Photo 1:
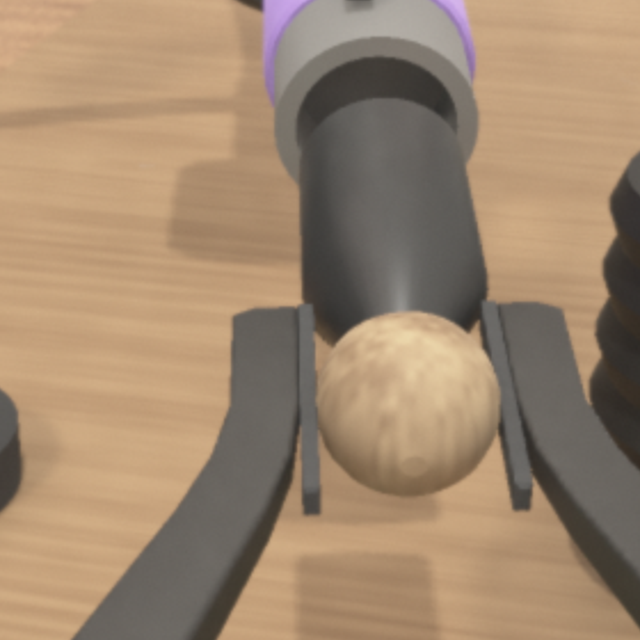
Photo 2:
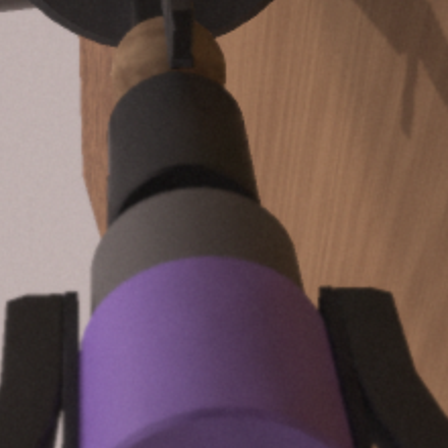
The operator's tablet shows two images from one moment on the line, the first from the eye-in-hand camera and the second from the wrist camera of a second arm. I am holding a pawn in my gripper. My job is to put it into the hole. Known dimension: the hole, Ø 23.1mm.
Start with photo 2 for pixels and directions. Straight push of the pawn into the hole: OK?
Yes. It's lined up and straight, so push it straight in.
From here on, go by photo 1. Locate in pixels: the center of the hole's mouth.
(376, 129)
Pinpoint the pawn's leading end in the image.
(381, 169)
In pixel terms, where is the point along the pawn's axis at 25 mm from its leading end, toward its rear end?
(393, 275)
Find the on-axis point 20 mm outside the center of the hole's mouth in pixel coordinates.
(385, 205)
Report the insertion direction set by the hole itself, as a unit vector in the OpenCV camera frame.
[-0.02, -0.58, 0.81]
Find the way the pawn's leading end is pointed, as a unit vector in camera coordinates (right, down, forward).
[-0.01, -0.58, 0.82]
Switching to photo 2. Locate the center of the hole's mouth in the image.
(194, 276)
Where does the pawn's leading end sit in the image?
(187, 230)
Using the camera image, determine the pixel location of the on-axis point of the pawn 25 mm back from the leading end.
(177, 143)
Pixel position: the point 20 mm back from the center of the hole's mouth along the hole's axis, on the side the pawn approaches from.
(185, 198)
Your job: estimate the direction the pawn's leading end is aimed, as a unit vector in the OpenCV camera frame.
[0.04, 0.58, -0.81]
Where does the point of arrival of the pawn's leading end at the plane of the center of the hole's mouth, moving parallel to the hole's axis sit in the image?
(192, 276)
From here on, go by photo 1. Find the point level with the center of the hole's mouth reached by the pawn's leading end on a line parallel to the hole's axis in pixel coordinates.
(376, 127)
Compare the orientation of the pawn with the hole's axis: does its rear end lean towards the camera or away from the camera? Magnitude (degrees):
0°
